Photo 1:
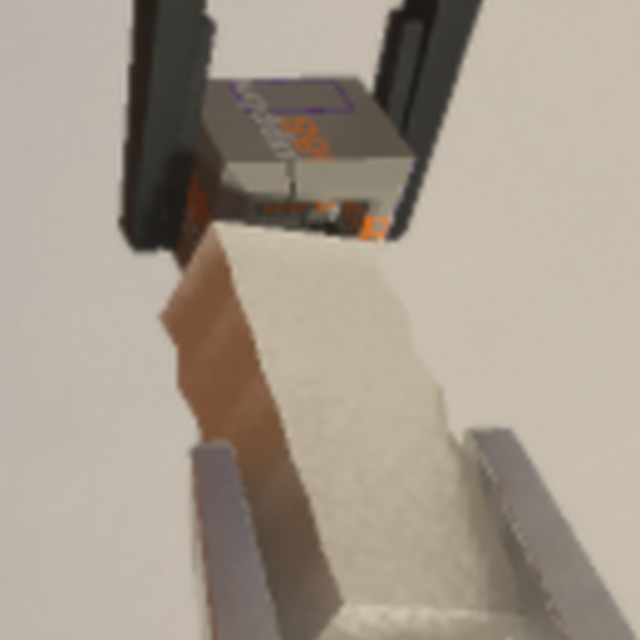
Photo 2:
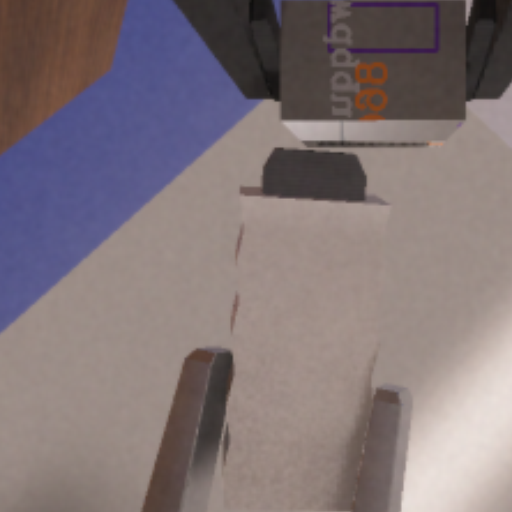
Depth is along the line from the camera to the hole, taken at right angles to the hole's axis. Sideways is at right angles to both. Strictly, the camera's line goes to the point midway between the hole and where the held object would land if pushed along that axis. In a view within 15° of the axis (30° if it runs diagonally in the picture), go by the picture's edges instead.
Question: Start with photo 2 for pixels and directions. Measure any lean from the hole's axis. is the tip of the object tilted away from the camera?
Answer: no
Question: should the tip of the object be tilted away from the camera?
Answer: yes
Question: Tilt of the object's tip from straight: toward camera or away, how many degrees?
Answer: Toward, 5°
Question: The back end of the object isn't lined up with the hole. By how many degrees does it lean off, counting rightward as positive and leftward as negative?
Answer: -5°
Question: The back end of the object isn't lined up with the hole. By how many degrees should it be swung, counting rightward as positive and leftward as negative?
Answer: +5°
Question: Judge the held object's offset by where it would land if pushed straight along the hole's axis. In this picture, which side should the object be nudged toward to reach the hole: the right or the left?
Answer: It should be nudged toward the right.
